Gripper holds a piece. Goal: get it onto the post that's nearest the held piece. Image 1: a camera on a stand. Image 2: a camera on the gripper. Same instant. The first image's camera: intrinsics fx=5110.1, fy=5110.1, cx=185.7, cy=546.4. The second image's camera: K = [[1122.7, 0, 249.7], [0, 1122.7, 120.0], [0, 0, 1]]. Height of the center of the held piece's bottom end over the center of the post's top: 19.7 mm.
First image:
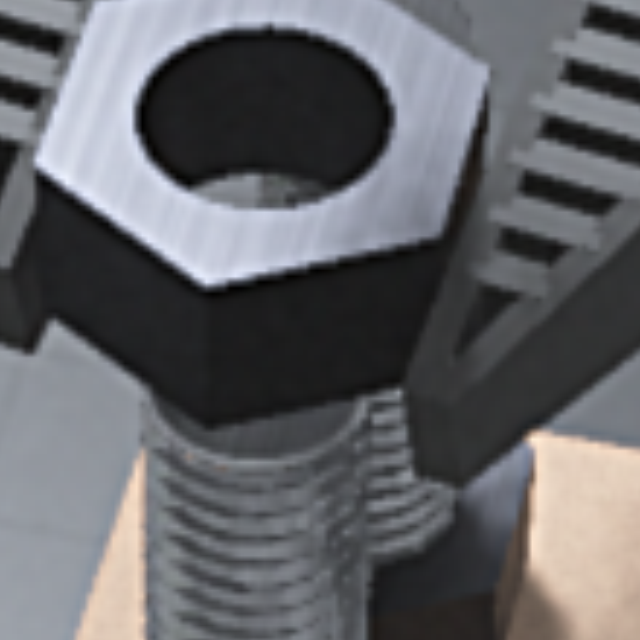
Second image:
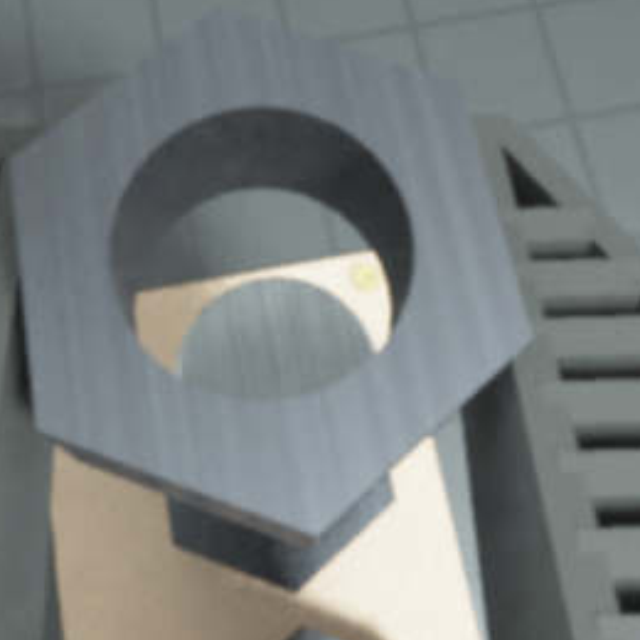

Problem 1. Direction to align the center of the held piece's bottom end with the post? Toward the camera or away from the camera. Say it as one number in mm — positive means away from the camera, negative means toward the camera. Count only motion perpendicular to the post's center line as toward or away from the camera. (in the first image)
3.2

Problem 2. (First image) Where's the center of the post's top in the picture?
[256, 378]

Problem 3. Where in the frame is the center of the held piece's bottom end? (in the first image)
[263, 266]

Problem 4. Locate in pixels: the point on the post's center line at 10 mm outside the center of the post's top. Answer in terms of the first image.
[256, 310]

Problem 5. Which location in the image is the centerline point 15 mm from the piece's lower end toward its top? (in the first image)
[263, 156]

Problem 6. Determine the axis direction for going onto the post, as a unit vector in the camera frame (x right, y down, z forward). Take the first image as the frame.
[0.01, 0.64, 0.76]

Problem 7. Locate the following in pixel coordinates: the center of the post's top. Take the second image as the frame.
[278, 374]

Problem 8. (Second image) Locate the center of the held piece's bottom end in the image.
[262, 308]

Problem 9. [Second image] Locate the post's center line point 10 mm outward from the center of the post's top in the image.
[279, 355]

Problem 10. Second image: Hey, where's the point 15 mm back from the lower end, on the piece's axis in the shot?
[261, 264]

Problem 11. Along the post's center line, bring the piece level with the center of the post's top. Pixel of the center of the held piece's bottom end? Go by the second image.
[262, 350]

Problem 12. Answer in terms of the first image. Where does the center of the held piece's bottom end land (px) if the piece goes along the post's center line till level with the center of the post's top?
[262, 402]

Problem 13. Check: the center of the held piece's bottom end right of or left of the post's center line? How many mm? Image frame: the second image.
1.8 mm left

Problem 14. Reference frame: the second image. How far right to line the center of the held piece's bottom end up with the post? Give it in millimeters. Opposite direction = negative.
1.8

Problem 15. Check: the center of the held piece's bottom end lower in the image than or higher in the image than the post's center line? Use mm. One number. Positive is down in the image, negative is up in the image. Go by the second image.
-2.7
